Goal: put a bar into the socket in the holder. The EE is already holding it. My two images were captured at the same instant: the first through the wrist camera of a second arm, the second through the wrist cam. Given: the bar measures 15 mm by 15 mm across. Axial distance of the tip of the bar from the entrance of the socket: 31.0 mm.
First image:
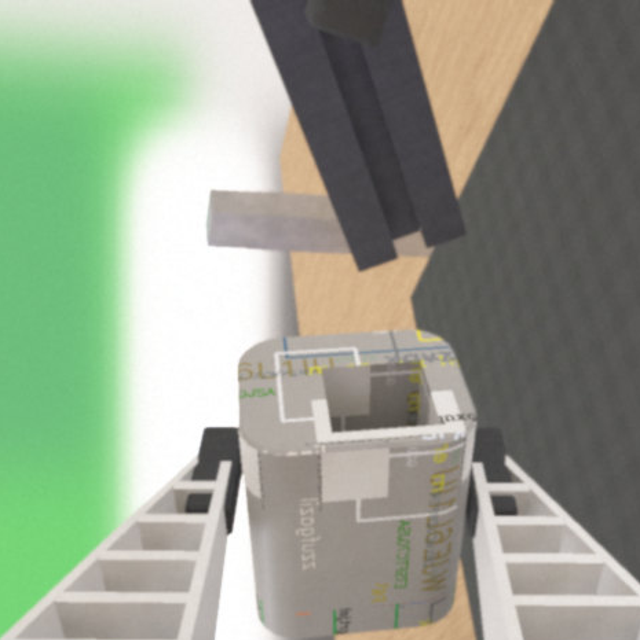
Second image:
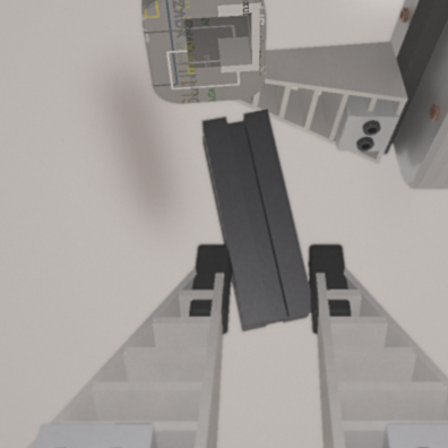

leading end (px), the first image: [402, 222]
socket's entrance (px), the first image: [378, 395]
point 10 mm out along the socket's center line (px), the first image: [380, 343]
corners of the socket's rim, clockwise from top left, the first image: [321, 367], [420, 361], [441, 424], [331, 433]
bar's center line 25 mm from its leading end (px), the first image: [346, 56]
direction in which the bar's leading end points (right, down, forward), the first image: [0.31, 0.65, 0.70]
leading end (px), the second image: [234, 127]
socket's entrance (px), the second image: [219, 42]
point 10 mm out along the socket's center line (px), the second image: [222, 70]
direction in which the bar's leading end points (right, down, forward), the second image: [-0.22, -0.95, 0.23]
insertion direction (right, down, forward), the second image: [-0.12, -0.83, 0.55]
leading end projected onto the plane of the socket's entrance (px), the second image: [223, 35]
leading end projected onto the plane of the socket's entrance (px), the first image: [394, 398]
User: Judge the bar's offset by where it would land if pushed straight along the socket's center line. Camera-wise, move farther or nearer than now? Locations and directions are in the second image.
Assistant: Farther
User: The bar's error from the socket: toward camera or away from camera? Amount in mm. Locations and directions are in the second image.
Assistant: Toward camera, 2.3 mm.
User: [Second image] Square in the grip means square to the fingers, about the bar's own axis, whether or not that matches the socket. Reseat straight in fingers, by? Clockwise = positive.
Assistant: -4°
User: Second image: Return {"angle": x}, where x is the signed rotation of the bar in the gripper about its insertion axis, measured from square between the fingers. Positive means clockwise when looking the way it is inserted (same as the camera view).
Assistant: {"angle": 4}
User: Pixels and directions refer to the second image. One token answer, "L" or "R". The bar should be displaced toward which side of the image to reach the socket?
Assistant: L
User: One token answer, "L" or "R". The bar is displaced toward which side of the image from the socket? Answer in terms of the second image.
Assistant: R
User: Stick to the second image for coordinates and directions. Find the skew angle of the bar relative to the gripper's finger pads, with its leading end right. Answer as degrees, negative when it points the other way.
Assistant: -13
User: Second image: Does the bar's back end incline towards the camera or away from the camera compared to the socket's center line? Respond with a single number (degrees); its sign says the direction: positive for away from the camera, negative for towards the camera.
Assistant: +20
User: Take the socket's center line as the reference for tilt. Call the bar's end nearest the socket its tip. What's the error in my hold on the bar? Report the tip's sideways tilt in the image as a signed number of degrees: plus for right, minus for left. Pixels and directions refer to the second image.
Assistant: -6°
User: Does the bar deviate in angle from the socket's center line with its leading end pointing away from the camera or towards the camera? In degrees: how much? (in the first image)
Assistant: away, 10°
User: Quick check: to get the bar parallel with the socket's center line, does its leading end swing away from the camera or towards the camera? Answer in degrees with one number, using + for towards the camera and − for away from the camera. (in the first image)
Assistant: +10
